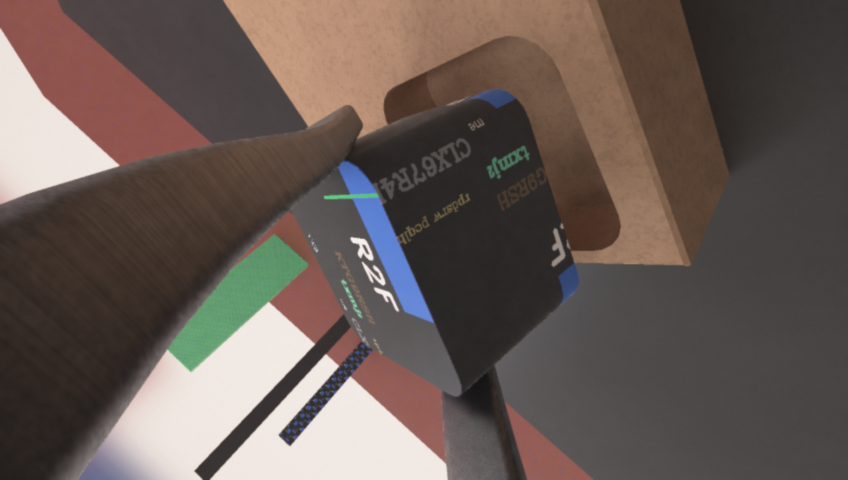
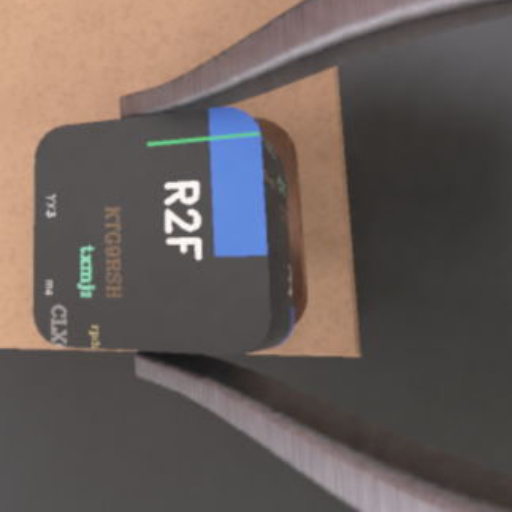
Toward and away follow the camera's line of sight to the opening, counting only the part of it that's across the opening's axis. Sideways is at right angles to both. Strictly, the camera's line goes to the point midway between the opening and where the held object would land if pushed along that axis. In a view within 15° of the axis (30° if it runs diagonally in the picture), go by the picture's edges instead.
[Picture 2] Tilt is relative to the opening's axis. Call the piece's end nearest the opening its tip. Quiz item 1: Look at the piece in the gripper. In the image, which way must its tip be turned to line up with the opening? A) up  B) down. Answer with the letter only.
A

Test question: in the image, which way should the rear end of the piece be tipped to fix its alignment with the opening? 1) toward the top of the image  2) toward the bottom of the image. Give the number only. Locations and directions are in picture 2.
2

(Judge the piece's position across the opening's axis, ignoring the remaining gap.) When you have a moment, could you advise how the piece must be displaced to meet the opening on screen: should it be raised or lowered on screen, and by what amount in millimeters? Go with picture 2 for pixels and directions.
Raised, 4.1 mm

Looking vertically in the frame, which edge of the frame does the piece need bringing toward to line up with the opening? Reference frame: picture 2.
The top edge

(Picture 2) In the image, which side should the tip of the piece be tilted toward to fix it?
Left

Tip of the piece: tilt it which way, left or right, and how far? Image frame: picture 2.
8° to the left

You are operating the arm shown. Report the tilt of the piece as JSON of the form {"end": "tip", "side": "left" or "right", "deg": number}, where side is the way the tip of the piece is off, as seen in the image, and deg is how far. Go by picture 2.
{"end": "tip", "side": "right", "deg": 8}
